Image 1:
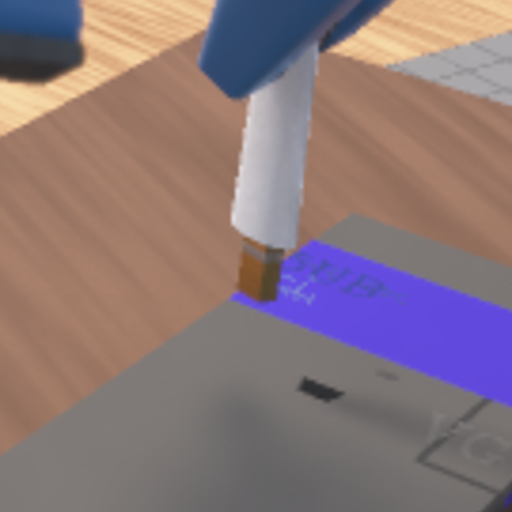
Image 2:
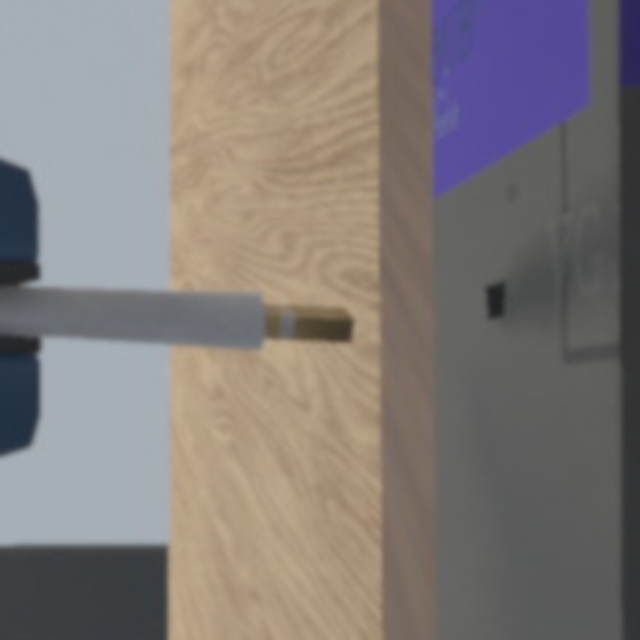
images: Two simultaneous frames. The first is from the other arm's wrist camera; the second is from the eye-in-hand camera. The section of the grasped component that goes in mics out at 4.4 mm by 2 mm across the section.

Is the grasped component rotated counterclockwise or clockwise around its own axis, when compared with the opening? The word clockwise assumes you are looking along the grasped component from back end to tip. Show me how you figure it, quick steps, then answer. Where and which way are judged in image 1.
Across its tip, its midline runs from [247, 297] to [262, 292]
Matched to the opening, that would run from [249, 298] to [260, 291]
So it's rolled about 16° clockwise
Final answer: Clockwise

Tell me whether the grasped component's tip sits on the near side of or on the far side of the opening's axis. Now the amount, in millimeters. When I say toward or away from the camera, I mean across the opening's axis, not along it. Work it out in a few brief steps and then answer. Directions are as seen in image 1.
Image 1: tip at [255, 294], opening at [318, 390]
Image 2: tip at [349, 326], opening at [495, 300]
Let g be the gap along the axis, d the offset away from image 1's camera, and s the offset to the right in image 1
s ≈ -7.2 mm
In image 1 it looks 8.8 mm out along the axis: 0.85 g + 0.53 d + 0.01 s = 8.8
In image 2 it looks 1.8 mm across the axis (down is positive): -0.83 d - 0.56 s = 1.8
Solving: g = 8.8 mm, d = 2.7 mm
Final answer: Far side, 2.7 mm

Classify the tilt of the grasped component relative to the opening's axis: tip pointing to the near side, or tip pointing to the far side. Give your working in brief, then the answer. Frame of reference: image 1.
If it were straight, the grasped component would be seen about 61° from end-on
It's seen about 63° from end-on
Its back end leans 63 - 61 = 2° to the far side, so its tip points to the near side
Final answer: Near side

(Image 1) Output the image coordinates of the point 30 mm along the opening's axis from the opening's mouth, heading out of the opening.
[351, 112]

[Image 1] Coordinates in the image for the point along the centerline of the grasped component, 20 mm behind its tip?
[280, 103]

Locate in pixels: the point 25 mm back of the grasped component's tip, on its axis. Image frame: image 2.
[19, 310]

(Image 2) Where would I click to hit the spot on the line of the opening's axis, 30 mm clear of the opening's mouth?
[67, 306]

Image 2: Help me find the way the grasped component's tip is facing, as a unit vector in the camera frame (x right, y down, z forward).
[1.00, 0.05, -0.03]

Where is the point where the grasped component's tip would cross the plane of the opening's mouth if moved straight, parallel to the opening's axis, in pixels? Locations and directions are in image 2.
[465, 324]

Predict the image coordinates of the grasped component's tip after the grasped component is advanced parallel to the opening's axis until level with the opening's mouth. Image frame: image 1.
[248, 369]

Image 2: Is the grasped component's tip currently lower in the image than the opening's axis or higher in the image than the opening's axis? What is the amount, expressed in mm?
Lower, 1.7 mm

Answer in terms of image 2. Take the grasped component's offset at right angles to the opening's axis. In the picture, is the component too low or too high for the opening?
It's too low in the picture.
